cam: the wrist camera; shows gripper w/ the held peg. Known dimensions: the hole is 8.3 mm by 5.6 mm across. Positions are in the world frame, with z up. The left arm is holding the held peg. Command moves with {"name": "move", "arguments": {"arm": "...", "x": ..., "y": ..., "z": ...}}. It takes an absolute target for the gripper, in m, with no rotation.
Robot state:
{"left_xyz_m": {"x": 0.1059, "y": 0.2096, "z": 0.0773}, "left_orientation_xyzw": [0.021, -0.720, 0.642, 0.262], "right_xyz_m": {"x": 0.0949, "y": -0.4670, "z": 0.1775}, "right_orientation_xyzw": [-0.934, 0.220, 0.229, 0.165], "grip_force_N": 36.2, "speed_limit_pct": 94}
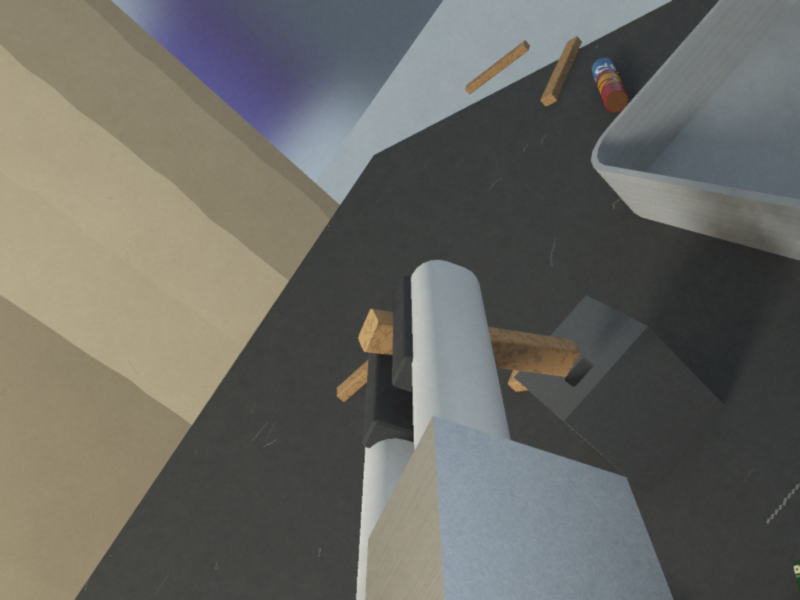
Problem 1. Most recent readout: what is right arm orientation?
[-0.934, 0.220, 0.229, 0.165]
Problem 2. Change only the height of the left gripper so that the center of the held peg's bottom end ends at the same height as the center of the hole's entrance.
{"name": "move", "arguments": {"arm": "left", "x": 0.1059, "y": 0.2096, "z": 0.0691}}
